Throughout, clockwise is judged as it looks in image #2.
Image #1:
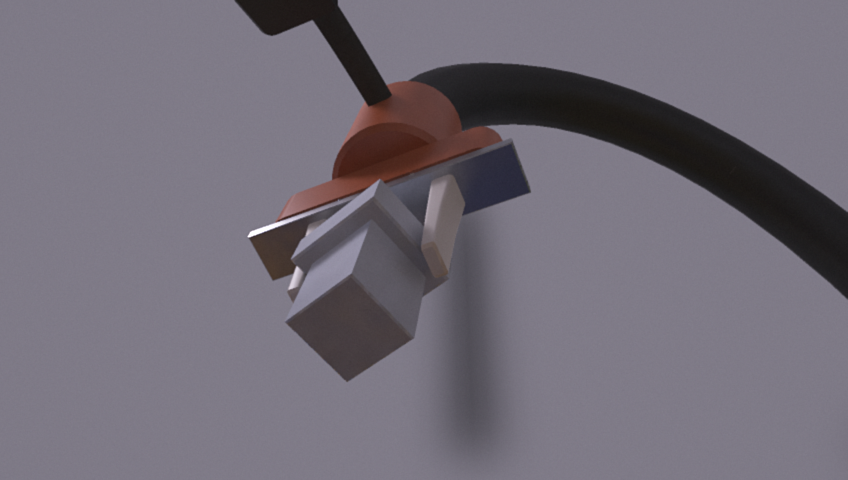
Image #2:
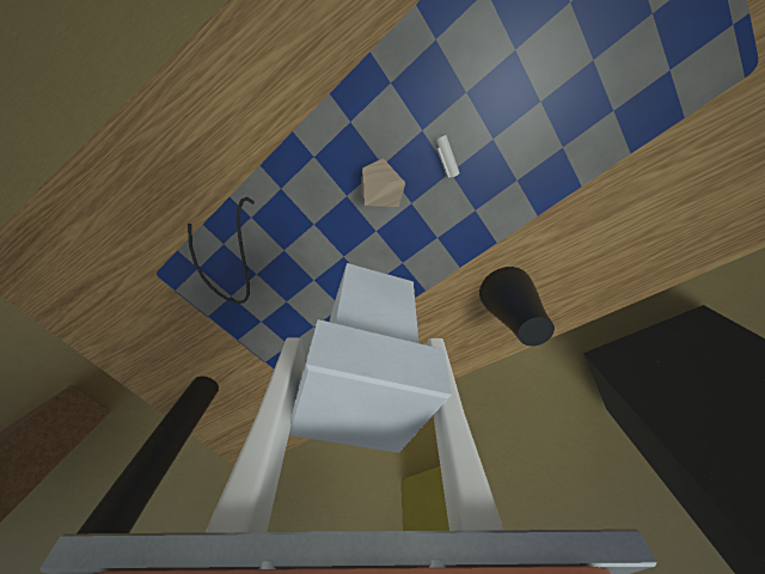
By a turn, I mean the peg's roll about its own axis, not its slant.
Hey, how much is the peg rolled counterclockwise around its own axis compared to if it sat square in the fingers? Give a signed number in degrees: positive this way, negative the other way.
-18
